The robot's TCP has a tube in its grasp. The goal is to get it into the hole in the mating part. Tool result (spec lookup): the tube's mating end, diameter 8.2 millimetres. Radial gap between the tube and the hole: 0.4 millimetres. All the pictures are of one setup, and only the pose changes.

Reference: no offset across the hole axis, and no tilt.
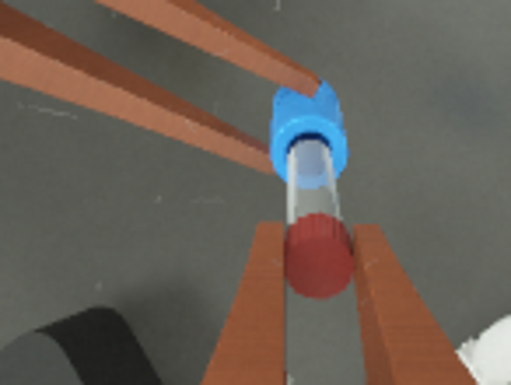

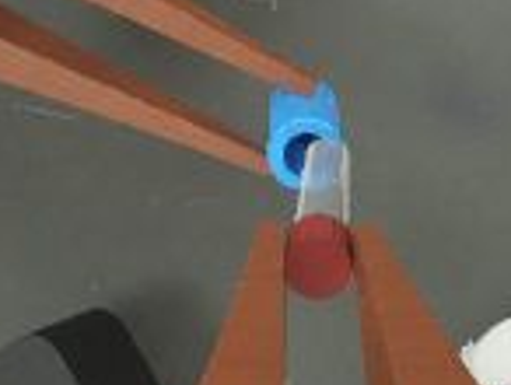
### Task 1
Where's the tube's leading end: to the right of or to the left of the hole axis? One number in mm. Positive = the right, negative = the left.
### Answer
3.9
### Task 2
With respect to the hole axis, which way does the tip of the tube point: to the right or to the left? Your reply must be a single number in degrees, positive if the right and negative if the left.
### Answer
4
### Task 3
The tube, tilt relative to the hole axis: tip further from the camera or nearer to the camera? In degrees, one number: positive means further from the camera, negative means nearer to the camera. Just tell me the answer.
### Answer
0
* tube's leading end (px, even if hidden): (327, 156)
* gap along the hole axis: 0.4 mm

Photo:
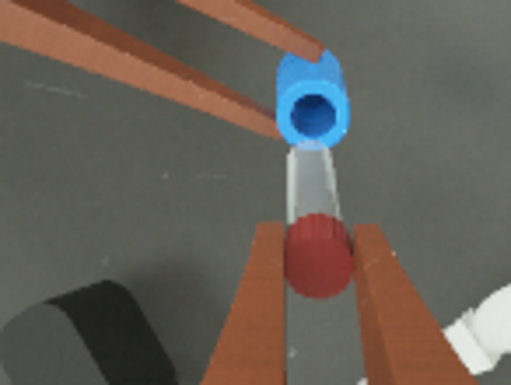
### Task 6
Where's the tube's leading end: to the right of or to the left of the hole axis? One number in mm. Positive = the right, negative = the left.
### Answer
-1.5
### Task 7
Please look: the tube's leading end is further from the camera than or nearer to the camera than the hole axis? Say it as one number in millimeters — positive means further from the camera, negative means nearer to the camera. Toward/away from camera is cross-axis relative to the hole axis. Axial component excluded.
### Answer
4.8
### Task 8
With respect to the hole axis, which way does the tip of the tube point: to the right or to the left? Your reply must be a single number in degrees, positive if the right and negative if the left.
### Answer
0
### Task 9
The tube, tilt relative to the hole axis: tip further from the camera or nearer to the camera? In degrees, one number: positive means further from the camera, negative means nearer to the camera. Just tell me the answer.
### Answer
0
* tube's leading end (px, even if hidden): (309, 158)
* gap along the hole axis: 10.9 mm
